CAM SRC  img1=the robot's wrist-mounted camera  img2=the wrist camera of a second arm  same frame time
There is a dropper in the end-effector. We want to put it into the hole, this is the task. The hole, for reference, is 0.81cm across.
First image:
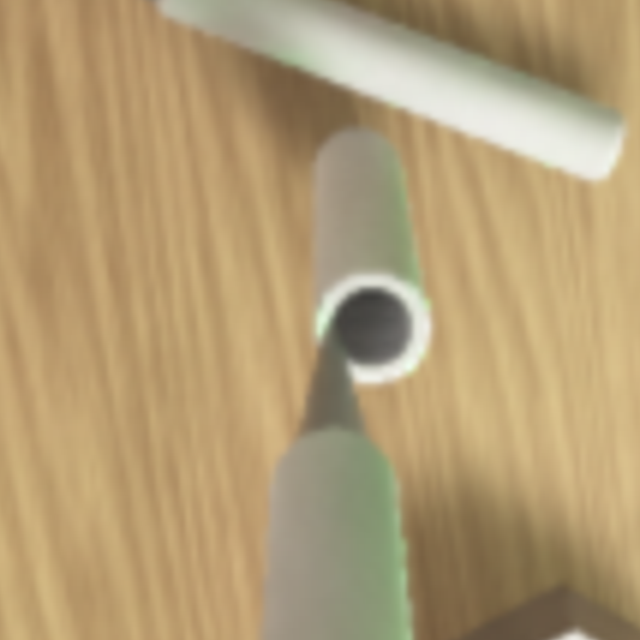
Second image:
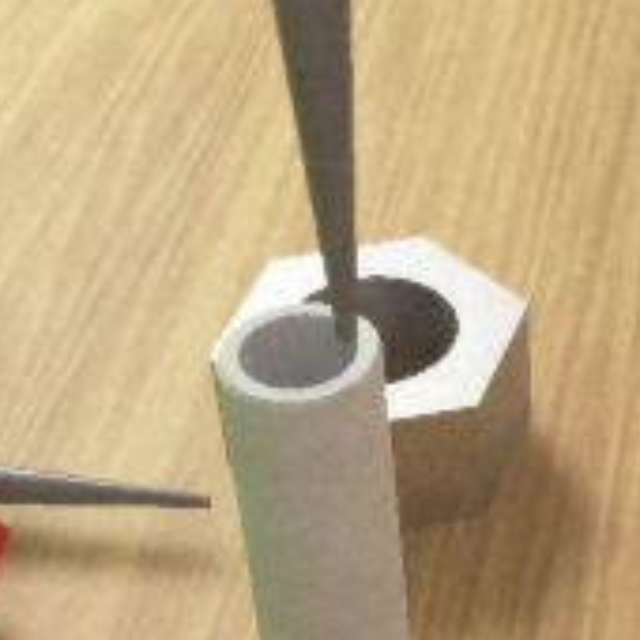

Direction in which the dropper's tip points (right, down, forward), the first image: [0.01, -0.16, 0.99]
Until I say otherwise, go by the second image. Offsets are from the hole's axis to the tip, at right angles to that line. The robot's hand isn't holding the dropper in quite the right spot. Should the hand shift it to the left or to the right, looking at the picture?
It should shift it to the left.
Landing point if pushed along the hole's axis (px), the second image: x=350, y=364
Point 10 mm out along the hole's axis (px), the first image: x=373, y=355
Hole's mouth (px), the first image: x=371, y=327
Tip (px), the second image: x=347, y=335
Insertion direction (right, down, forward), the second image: [0.09, 0.74, 0.66]
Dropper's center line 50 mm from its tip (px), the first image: x=333, y=505
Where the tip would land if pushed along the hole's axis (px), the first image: x=330, y=322
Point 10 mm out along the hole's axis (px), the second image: x=282, y=229
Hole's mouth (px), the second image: x=297, y=350
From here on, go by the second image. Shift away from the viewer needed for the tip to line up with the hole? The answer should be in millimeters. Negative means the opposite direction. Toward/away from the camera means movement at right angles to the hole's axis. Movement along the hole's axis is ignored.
+2
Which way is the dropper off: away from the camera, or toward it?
toward
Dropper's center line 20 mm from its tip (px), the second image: x=319, y=71
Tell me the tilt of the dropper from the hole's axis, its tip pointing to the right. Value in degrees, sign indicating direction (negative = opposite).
0.0
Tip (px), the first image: x=330, y=329
